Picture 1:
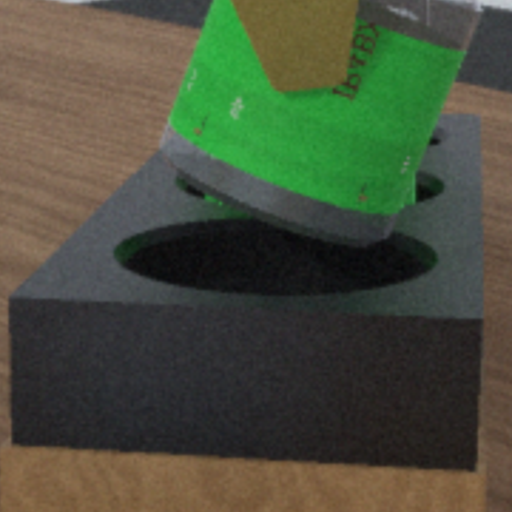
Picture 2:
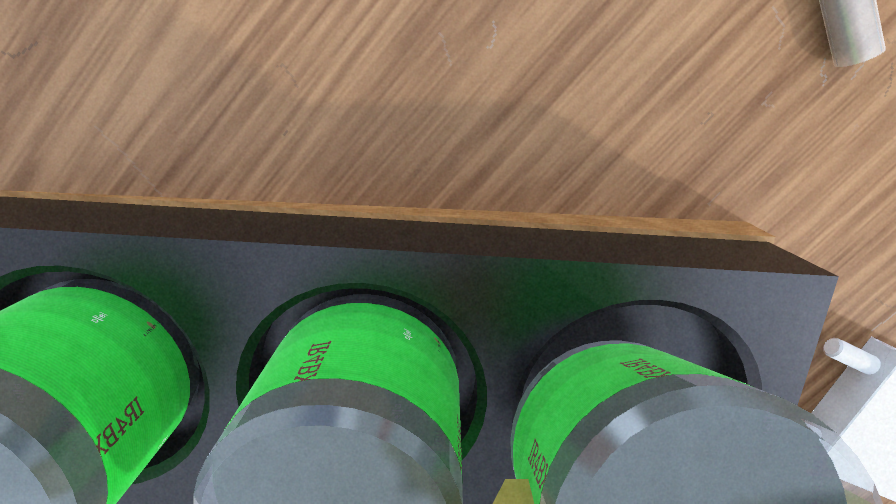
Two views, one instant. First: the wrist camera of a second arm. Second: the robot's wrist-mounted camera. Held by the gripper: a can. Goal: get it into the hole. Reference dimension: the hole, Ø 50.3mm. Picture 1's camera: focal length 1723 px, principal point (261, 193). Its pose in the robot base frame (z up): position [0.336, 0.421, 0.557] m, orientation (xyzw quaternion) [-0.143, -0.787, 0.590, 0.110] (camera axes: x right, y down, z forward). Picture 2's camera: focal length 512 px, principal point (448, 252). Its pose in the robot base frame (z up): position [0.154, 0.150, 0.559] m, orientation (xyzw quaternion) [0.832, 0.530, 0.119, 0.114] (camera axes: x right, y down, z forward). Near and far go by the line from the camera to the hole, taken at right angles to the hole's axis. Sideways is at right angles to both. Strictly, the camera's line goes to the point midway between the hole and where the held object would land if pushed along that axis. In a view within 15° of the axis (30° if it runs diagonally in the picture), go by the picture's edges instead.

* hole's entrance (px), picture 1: (275, 252)
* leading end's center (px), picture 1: (270, 198)
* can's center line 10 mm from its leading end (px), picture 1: (292, 144)
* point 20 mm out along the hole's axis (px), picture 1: (277, 134)
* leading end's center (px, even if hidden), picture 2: (612, 442)
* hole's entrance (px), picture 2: (636, 413)
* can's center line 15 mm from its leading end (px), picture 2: (638, 470)
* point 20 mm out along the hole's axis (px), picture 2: (674, 481)
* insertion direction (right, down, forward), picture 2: [0.00, -0.31, 0.95]
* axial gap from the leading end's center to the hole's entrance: 7.7 mm
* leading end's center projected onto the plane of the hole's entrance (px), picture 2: (601, 418)
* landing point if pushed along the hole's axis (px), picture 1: (270, 242)

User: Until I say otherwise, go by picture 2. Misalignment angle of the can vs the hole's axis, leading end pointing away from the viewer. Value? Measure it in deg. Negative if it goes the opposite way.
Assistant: 18.3

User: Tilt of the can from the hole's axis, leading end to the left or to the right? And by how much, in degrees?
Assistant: 8.9° left

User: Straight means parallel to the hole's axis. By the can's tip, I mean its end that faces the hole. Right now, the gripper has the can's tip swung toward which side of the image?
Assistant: Left
